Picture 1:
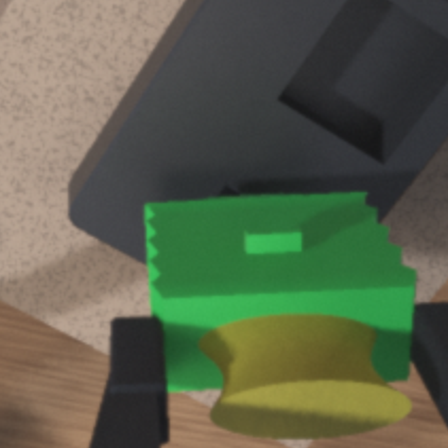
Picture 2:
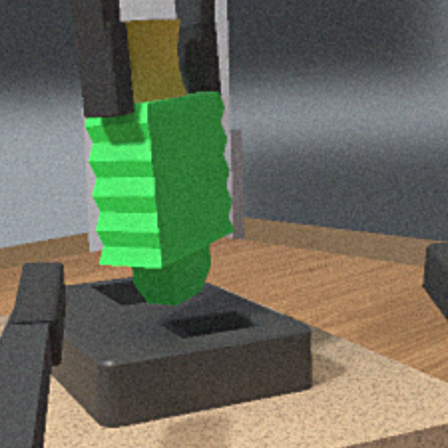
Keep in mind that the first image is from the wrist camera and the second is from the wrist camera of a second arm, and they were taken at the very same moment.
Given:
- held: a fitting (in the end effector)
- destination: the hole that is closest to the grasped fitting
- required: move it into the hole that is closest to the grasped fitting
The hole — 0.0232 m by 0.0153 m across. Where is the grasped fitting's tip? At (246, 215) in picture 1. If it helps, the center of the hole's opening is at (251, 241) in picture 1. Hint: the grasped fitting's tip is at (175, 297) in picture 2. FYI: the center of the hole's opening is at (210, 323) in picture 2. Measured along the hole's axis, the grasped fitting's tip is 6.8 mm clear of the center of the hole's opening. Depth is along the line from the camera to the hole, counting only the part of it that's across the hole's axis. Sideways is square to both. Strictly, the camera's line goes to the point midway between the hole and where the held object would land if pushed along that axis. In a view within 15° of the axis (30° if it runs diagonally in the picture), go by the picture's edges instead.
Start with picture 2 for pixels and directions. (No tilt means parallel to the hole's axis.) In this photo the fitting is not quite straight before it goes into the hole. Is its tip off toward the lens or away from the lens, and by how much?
Away from the lens, 2°

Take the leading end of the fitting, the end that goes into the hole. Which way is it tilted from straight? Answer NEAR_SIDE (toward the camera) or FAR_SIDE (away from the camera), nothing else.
FAR_SIDE
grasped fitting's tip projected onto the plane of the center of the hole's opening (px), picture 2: (176, 321)
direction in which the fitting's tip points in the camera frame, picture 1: [0.02, -0.39, 0.92]
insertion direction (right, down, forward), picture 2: [0.05, 0.99, 0.12]

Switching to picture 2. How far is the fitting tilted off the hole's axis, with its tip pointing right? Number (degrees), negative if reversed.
3

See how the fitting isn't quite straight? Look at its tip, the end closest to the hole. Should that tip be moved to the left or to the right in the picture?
Left
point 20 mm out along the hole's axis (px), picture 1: (269, 284)
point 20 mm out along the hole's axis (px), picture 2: (208, 249)
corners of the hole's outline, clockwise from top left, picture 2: (158, 322), (234, 310), (264, 324), (183, 337)
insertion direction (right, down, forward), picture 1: [-0.03, -0.41, 0.91]
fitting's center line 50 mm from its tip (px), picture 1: (284, 332)

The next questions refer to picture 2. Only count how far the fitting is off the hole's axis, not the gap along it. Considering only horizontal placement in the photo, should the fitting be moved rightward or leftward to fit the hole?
It should be moved rightward.

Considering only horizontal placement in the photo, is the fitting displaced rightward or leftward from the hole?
It's displaced leftward.

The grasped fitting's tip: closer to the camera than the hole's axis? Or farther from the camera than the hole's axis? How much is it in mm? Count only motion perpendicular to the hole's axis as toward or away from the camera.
farther, 2.4 mm

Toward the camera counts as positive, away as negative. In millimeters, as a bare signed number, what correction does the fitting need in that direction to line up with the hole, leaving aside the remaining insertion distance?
2.4
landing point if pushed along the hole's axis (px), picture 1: (240, 202)
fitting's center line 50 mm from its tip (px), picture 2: (158, 110)

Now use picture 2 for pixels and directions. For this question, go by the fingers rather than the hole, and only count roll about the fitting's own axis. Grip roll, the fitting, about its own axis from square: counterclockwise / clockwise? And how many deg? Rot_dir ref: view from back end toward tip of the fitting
0°

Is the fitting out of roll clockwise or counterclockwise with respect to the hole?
counterclockwise
